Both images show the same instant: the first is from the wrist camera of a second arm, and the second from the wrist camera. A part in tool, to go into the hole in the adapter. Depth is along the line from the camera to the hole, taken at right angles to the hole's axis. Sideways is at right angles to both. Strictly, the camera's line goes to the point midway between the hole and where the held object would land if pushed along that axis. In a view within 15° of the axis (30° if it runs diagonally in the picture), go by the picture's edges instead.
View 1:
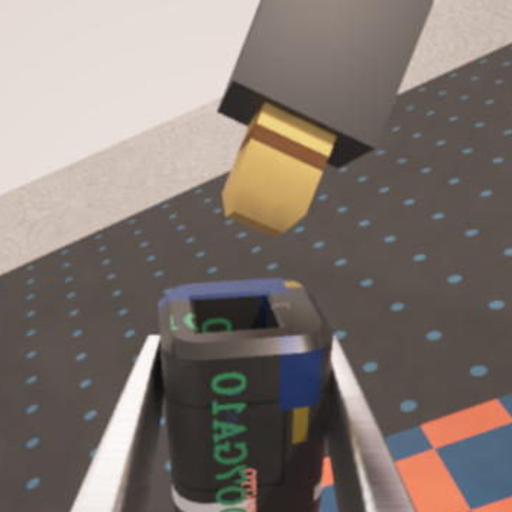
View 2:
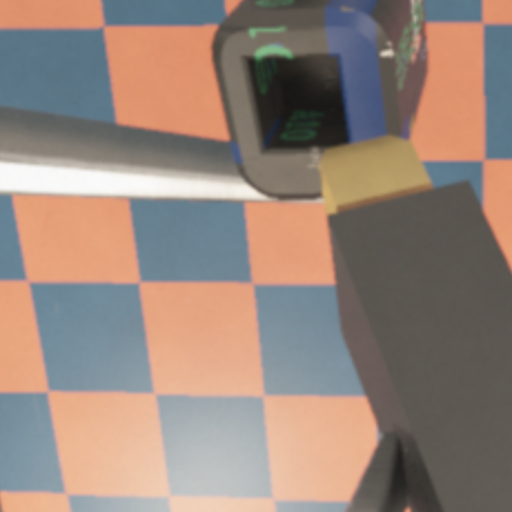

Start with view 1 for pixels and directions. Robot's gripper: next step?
Swing the part's tail end 21.9 degrees left and 27.4 degrees towards the camera, pivoting on its leading end. Roll it 2.3 degrees counterclockwise, as seen from its tail end. Shift the part 4 mm left and 12 mm towards the camera. Then guide it straight in.
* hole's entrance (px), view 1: [234, 310]
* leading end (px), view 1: [253, 224]
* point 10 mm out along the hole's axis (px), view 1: [233, 261]
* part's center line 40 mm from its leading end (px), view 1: [329, 31]
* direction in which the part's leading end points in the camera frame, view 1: [-0.37, 0.93, 0.04]
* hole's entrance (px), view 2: [299, 105]
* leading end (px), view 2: [359, 166]
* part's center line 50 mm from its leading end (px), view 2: [470, 426]
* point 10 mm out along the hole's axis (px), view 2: [287, 127]
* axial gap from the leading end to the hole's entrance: 13 mm
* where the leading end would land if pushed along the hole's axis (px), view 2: [370, 136]
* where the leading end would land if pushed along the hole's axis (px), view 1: [253, 285]

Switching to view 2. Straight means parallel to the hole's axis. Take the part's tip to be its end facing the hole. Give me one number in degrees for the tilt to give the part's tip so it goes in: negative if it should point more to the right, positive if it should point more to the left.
-32.6°
